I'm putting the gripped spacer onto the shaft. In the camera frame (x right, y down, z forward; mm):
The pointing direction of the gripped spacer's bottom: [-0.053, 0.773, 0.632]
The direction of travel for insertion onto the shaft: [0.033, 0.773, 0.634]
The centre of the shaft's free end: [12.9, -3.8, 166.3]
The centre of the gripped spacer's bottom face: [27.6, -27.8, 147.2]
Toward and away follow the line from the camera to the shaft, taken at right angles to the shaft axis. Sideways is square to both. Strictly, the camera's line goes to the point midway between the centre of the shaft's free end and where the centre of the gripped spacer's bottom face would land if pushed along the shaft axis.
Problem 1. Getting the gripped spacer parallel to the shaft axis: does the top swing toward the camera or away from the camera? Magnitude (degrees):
1° toward
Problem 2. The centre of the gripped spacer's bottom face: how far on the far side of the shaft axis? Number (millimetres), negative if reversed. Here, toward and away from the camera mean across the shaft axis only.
2.5
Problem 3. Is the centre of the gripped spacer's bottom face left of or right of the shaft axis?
Right
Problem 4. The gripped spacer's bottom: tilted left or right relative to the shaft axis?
Left
